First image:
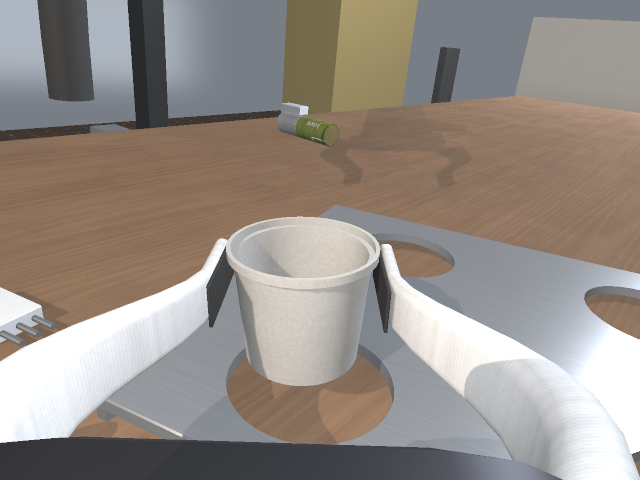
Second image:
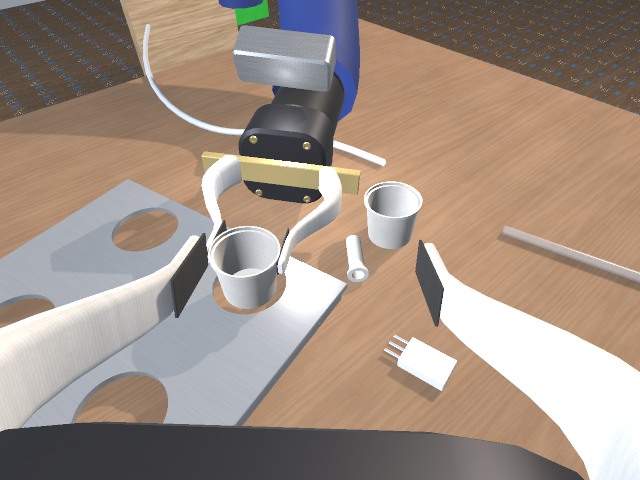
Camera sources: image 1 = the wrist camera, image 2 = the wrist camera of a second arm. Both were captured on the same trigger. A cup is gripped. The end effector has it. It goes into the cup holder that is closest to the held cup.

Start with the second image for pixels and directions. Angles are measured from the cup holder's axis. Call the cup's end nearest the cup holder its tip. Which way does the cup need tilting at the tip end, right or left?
Right
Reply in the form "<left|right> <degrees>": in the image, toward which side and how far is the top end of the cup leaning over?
right 2.9
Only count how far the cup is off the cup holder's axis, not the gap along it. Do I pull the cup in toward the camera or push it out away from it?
Push it out away from the camera, 7 mm.
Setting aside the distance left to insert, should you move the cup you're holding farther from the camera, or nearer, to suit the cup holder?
Farther
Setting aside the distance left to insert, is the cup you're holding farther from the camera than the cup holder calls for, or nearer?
Nearer
